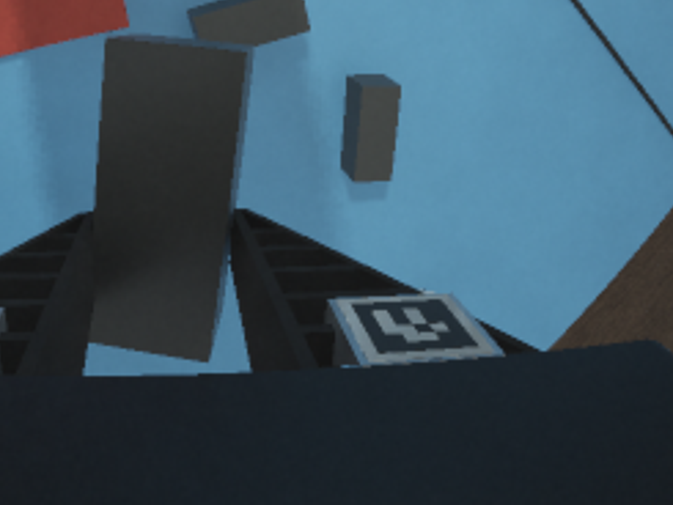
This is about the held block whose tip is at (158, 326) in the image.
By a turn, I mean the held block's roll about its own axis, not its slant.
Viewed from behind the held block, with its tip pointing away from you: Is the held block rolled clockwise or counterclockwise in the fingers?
Clockwise
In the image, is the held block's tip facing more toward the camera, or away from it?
Away
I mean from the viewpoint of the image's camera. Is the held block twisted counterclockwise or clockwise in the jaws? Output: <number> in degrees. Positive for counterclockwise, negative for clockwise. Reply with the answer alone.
-11
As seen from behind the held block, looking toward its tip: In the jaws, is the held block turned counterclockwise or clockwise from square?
Clockwise
